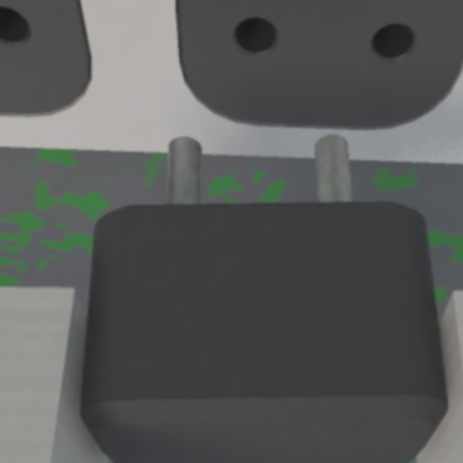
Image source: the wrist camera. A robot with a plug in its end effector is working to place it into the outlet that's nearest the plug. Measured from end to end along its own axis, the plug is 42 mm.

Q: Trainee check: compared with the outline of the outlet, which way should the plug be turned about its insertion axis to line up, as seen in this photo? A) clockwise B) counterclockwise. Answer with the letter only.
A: A
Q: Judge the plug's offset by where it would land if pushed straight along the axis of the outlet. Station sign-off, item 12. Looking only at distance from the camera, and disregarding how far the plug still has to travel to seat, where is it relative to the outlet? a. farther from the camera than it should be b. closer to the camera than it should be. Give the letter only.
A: a
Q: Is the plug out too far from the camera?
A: Yes
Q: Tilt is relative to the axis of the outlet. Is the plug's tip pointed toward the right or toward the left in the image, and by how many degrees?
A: Toward the left, 2°
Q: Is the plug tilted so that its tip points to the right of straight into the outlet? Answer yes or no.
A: no
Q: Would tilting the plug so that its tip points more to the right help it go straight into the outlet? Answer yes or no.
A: yes
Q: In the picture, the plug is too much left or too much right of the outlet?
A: Too much left
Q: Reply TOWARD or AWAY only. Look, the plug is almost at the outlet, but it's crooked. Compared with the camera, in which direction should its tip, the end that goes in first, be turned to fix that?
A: AWAY
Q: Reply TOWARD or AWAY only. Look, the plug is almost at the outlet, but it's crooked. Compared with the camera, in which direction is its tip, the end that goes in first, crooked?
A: TOWARD
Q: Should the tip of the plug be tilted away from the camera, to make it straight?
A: Yes
